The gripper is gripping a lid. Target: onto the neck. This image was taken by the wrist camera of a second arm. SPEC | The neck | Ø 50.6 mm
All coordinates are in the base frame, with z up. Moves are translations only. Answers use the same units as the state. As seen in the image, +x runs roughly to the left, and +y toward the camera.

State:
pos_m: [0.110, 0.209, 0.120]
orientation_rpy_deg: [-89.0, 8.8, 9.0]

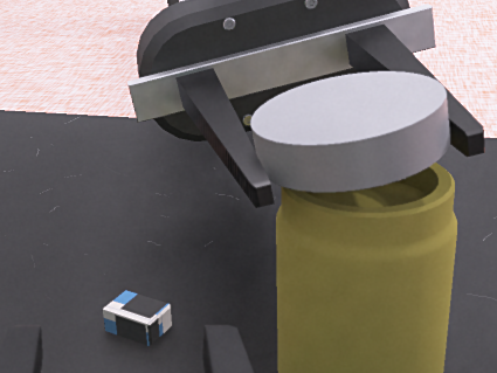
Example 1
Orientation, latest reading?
[-89.0, 8.8, 9.0]
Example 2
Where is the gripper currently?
[0.110, 0.209, 0.120]
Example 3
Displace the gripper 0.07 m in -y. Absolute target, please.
[0.110, 0.139, 0.120]
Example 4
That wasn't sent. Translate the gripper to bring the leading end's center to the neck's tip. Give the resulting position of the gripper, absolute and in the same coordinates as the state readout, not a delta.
[0.105, 0.209, 0.111]
